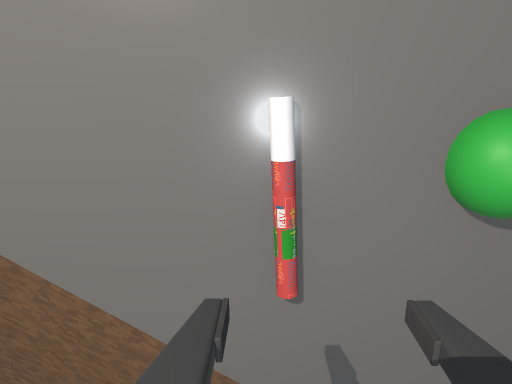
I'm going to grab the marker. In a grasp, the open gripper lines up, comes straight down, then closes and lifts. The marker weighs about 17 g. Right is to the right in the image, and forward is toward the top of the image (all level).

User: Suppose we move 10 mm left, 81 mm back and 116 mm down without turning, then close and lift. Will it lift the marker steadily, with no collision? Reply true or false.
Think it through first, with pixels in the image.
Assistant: Open fingertips: (234, 309) and (318, 310)
Their height above the table: 9 mm
Way in: clear.
Between the pads: nothing. They close 10 mm to the side of it.
Answer: false

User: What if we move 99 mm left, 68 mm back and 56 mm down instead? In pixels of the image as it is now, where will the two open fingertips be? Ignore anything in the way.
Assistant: (74, 347) and (180, 349)

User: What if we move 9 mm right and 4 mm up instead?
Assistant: (252, 315) and (435, 317)

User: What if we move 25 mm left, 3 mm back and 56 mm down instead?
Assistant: (194, 249) and (314, 249)

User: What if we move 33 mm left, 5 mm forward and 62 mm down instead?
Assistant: (181, 229) and (299, 230)

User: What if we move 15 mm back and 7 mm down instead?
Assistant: (232, 330) and (393, 332)

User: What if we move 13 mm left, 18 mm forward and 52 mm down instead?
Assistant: (214, 213) and (341, 213)
